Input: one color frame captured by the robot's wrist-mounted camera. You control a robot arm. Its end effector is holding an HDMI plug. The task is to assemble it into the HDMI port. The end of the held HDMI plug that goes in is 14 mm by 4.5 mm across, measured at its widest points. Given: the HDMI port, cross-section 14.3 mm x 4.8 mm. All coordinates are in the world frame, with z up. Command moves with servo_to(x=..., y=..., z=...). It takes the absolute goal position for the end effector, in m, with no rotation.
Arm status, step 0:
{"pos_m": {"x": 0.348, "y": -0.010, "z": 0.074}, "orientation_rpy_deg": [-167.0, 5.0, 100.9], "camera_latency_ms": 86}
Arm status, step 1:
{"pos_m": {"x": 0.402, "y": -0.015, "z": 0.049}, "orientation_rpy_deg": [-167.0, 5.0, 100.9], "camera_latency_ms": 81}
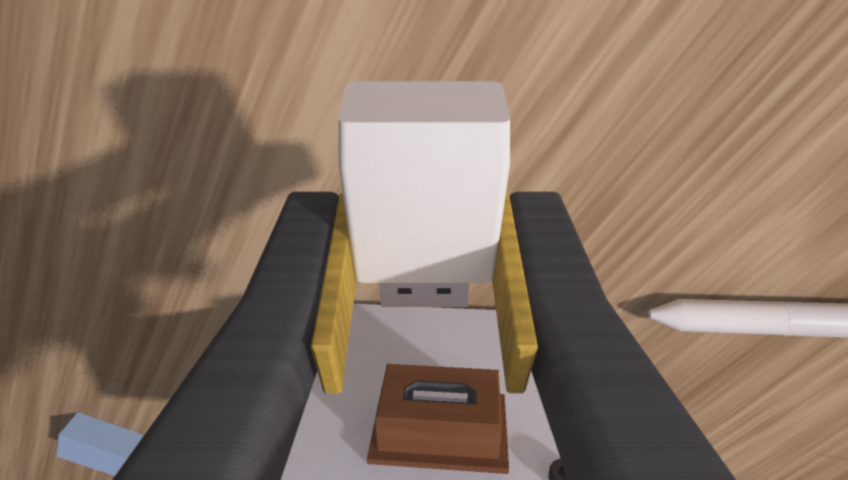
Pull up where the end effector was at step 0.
{"x": 0.348, "y": -0.010, "z": 0.074}
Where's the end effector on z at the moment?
0.049 m
